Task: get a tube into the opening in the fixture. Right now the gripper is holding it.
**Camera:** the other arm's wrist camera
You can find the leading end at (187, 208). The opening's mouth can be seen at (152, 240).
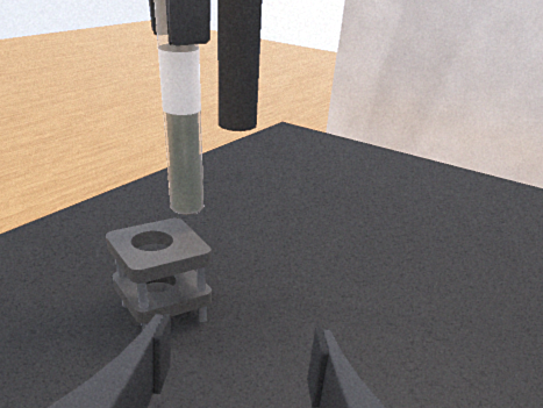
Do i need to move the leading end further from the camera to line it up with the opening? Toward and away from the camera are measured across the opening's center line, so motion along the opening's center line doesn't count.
No
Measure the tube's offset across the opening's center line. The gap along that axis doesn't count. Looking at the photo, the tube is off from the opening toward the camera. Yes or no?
No
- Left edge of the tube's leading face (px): (172, 208)
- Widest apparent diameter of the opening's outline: 42 px
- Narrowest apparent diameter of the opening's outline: 20 px
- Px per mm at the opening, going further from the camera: 0.9
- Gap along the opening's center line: 9.1 mm
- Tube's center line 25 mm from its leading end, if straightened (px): (185, 163)
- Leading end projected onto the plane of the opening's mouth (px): (187, 223)
